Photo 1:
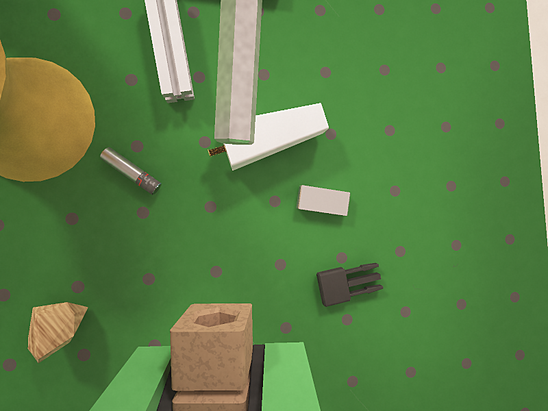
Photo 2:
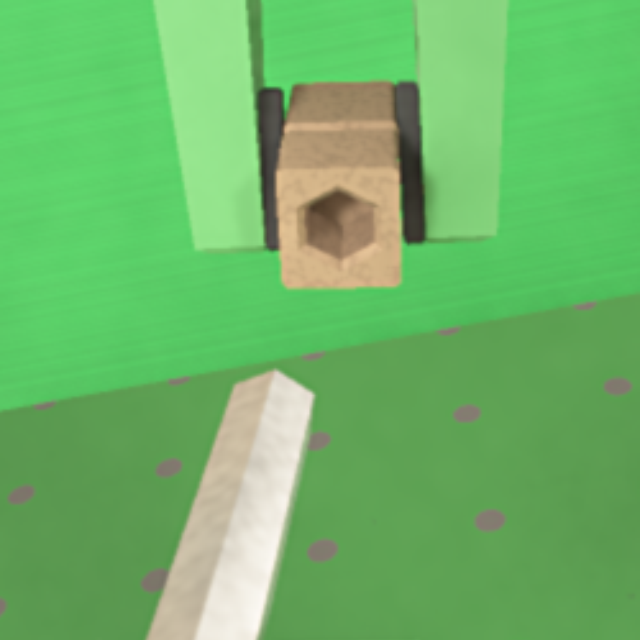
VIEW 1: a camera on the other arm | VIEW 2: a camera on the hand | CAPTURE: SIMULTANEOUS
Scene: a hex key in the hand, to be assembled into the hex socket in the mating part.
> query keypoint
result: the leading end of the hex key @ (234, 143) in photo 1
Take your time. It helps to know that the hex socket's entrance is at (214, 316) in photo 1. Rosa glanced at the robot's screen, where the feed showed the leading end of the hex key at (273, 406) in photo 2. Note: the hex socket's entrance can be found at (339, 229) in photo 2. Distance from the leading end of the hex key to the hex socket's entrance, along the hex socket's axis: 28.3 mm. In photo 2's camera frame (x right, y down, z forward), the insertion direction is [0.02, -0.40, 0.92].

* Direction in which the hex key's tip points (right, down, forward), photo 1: [-0.06, 0.99, 0.09]
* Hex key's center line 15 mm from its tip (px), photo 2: (235, 541)
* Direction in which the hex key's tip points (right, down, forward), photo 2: [0.10, -0.37, 0.92]
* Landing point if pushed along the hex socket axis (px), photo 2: (296, 226)
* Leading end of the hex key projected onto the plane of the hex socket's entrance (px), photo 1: (238, 316)
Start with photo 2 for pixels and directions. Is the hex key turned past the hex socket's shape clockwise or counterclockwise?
clockwise
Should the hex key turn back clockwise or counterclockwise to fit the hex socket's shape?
counterclockwise
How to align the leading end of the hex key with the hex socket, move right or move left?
Right
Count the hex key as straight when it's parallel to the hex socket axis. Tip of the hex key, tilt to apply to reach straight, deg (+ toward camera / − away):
2°
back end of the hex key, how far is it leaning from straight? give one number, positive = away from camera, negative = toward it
-2°
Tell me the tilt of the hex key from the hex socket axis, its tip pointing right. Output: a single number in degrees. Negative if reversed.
+5
